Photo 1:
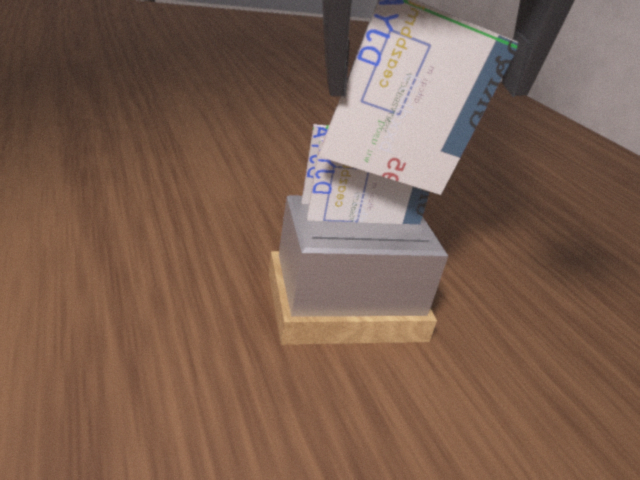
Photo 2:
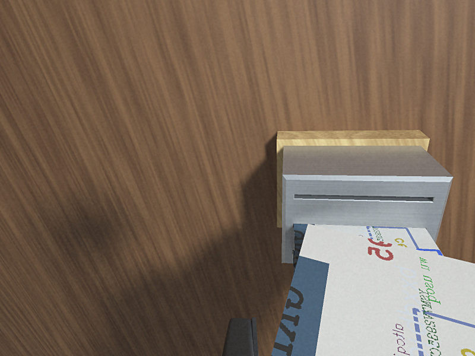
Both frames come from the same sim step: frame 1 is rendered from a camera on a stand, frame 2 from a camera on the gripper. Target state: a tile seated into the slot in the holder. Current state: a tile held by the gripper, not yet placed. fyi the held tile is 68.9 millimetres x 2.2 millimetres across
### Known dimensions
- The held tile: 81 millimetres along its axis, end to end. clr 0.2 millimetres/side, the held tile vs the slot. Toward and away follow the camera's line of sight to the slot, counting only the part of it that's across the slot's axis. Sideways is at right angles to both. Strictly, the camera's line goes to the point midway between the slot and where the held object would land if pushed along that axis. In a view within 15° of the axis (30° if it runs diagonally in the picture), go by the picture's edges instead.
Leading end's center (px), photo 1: (381, 175)
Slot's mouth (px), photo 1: (373, 239)
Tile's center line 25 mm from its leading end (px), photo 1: (401, 131)
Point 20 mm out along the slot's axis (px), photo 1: (381, 207)
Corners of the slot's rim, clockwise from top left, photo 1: (312, 235), (429, 239), (430, 241), (313, 238)
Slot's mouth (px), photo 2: (361, 198)
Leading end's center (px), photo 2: (391, 245)
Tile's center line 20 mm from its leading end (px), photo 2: (394, 279)
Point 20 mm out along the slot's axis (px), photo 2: (370, 219)
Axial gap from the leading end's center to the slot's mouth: 39 mm
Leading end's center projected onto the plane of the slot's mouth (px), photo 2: (370, 198)
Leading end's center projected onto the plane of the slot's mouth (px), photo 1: (365, 238)
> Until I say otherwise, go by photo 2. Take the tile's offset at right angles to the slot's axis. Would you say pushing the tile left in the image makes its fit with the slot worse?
No
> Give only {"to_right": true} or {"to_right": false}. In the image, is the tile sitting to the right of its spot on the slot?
{"to_right": true}
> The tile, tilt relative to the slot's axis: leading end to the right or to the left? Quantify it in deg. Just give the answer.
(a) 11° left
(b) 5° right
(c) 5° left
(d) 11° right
d
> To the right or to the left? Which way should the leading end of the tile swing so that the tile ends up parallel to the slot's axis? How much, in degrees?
11° left
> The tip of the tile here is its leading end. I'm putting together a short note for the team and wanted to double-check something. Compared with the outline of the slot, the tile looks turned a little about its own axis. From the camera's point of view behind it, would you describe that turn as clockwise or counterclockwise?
Clockwise
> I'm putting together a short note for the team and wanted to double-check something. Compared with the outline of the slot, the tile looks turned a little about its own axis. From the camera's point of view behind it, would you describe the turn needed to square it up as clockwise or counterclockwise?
Counterclockwise
